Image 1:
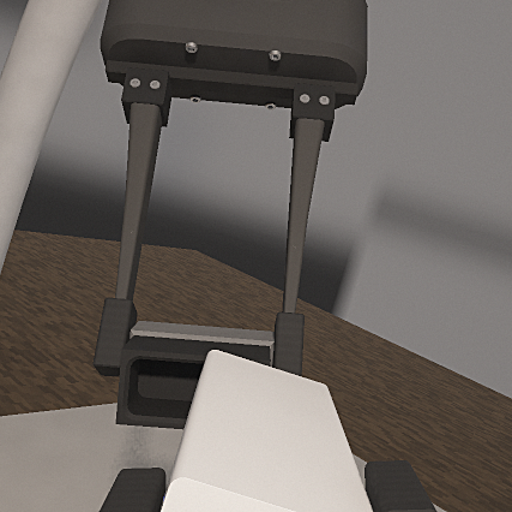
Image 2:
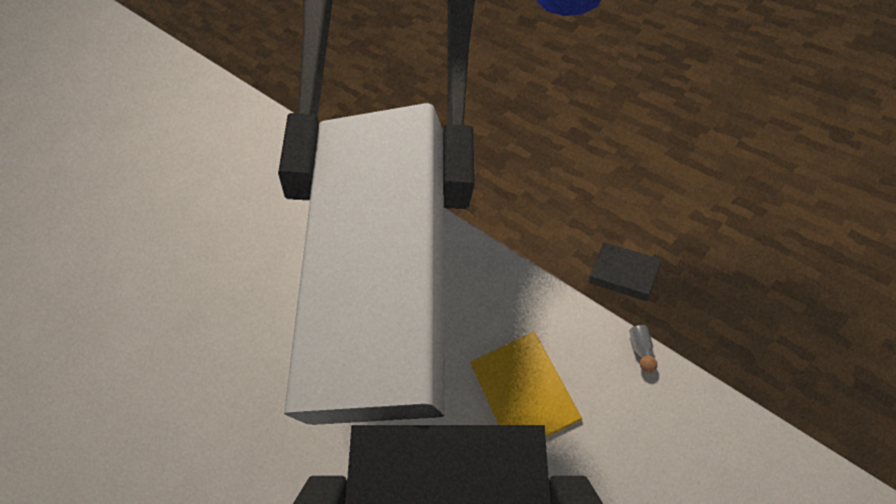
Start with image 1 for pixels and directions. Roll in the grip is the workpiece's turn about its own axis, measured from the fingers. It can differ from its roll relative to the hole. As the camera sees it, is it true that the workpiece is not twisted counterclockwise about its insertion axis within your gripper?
Yes
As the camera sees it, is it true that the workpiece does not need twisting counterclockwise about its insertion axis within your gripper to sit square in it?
No
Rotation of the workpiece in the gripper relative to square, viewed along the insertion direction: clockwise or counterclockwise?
Clockwise
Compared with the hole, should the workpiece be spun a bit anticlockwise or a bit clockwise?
anticlockwise
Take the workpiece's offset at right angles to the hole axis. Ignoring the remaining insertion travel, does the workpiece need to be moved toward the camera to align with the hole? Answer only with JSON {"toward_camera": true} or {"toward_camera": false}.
{"toward_camera": false}
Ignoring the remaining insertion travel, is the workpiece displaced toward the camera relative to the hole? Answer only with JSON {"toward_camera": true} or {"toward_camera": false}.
{"toward_camera": true}
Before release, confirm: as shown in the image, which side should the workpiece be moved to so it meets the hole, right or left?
Left
